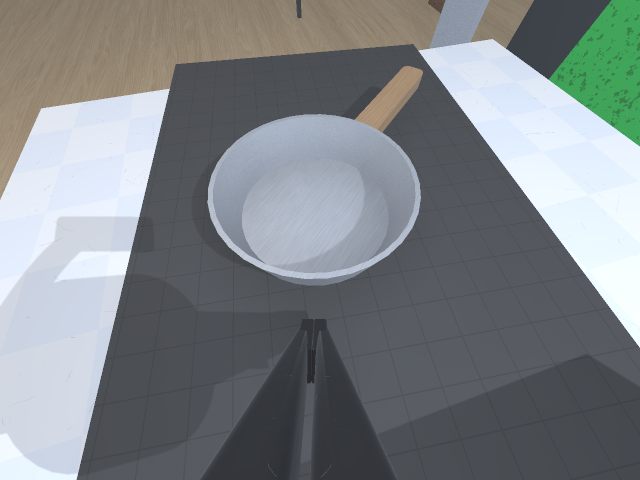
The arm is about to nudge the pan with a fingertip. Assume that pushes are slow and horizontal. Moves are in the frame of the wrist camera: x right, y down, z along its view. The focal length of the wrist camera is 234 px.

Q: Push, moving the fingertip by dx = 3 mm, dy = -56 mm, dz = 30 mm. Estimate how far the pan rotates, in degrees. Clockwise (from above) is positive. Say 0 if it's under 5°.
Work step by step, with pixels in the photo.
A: The push goes from (313, 332) to (318, 241).
In the photo, it goes mostly up.
The center of mass is at (320, 195).
The push's line passes through the center of mass.
Pushing up, through the center of mass, slides it with almost no turn.
Answer: 0

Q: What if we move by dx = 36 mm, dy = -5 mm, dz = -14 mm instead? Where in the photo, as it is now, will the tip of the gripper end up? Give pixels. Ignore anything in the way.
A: (378, 332)
